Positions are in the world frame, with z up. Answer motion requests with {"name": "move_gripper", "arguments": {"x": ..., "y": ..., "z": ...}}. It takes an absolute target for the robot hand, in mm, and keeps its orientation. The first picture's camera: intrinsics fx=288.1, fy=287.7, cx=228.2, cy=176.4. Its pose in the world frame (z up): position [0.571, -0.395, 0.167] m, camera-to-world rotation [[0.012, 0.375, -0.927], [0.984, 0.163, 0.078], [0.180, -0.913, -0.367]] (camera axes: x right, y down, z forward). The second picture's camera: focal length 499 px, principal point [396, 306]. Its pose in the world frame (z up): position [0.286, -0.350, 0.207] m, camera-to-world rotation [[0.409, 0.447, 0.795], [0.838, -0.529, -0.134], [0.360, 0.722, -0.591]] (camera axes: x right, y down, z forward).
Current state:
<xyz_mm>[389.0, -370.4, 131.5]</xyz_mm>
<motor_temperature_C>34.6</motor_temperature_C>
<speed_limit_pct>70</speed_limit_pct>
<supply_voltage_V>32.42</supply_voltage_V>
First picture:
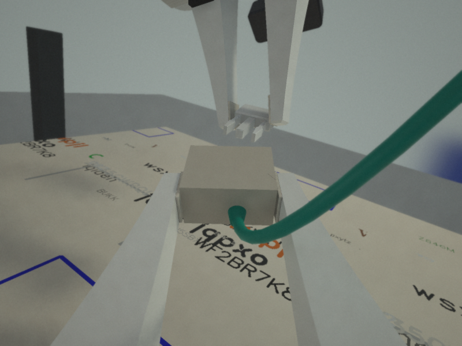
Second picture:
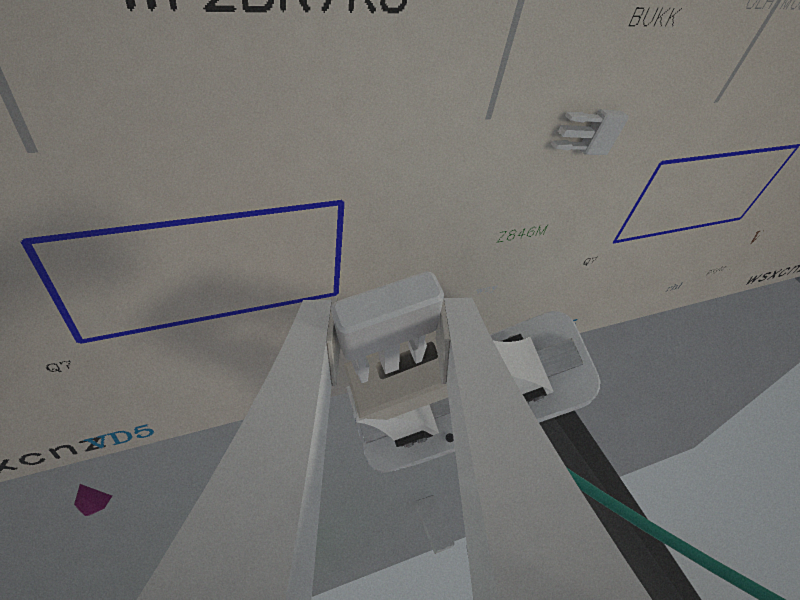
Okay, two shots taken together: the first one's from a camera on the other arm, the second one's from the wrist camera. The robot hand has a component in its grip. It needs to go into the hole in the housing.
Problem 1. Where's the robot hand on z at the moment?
131.5
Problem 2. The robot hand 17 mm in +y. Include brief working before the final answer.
Now at [389.0, -370.4, 131.5]
Move by [0.0, 17.0, 0.0]
x: 389.0 + 0.0 = 389.0
y: -370.4 + 17.0 = -353.4
z: 131.5 + 0.0 = 131.5
Answer: {"name": "move_gripper", "arguments": {"x": 389.0, "y": -353.4, "z": 131.5}}
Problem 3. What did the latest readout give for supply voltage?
32.42 V
